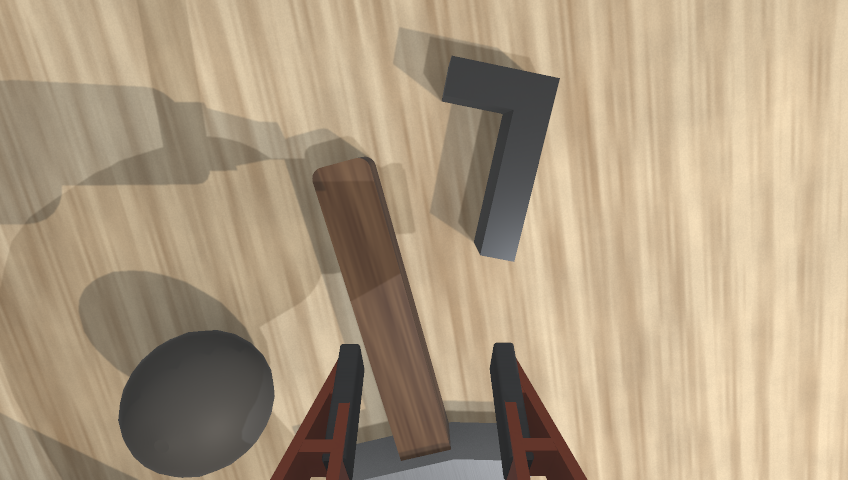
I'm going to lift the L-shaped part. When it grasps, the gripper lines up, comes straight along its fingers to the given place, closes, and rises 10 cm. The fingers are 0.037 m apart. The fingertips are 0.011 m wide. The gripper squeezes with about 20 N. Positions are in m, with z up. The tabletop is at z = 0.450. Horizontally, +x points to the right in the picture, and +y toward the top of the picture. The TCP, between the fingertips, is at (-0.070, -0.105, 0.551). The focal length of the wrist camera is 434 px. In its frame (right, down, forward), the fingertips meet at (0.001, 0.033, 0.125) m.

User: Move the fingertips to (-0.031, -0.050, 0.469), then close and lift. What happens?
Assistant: It's held firmly, and lifts cleanly.

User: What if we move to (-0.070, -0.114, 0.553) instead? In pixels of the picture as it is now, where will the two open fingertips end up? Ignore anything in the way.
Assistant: (362, 389) and (491, 388)

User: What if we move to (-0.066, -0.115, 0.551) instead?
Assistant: (377, 387) and (504, 386)

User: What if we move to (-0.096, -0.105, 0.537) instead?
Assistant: (288, 335) and (404, 334)

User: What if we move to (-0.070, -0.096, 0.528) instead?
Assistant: (371, 301) and (482, 300)

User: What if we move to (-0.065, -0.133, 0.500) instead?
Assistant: (394, 359) and (483, 358)

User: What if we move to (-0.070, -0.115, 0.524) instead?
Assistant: (374, 347) and (478, 346)
